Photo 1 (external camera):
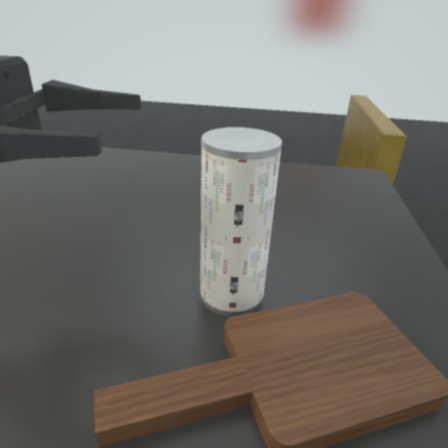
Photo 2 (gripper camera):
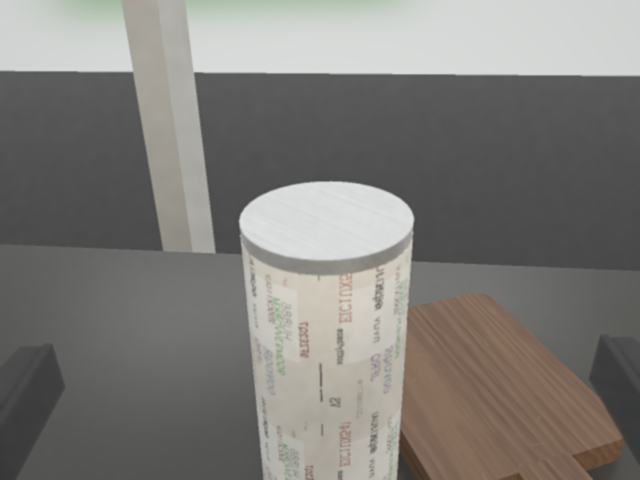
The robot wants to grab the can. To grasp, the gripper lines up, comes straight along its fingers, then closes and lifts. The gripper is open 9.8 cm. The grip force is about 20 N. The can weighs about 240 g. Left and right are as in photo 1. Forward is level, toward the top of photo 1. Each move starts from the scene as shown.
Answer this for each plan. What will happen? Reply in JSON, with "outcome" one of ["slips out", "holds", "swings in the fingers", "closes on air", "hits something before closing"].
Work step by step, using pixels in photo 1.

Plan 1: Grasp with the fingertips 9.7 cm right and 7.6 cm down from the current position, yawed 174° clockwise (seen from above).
Open fingertips: (252, 196) and (275, 263)
Their height above the table: 6.7 cm
Way in: clear.
The fingers overlap it by 0.7 cm from their tips.
They meet a corner or a slope.
That's too steep for friction to hold.
Answer: {"outcome": "slips out"}

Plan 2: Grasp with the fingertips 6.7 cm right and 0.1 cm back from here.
Open fingertips: (225, 148) and (227, 106)
Their height above the table: 14.3 cm
Way in: clear.
Between the pads: nothing. They close 0.4 cm to the side of it.
Answer: {"outcome": "closes on air"}
